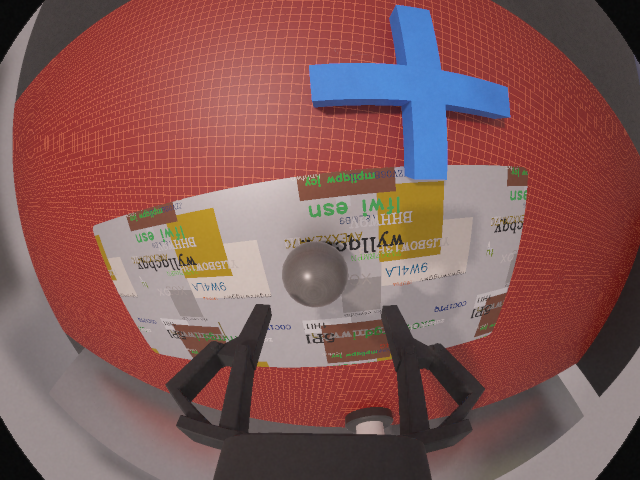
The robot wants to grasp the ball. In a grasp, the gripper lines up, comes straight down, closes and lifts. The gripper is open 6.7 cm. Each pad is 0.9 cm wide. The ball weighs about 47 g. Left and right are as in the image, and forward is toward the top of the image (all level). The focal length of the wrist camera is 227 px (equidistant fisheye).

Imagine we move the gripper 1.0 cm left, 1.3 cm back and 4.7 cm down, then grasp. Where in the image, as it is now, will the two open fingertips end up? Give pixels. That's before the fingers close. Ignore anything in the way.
(272, 286) and (355, 287)

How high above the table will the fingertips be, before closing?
3.2 cm

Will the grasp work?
Yes.
